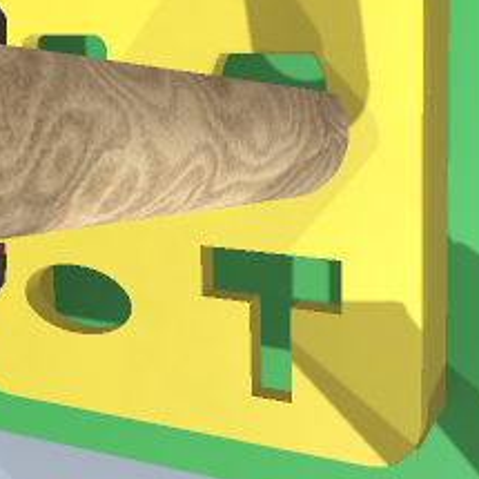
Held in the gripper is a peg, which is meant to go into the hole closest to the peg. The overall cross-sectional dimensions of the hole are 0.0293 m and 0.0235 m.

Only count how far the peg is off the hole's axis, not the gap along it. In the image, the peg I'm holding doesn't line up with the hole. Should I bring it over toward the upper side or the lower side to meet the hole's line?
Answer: upper
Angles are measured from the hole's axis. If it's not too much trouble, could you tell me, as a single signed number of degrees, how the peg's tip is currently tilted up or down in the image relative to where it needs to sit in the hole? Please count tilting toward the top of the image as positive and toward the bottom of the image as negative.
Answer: -8.8°
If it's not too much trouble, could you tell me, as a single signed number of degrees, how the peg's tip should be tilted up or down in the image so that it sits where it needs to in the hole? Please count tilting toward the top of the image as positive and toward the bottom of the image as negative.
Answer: +8.8°
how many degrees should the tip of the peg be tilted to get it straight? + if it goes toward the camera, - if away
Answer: +2.6°
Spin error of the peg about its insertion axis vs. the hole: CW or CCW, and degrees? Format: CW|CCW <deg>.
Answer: CCW 3.4
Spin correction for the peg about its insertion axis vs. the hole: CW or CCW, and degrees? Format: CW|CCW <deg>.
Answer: CW 3.4
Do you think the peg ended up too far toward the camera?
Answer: Yes
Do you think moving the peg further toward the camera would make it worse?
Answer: Yes
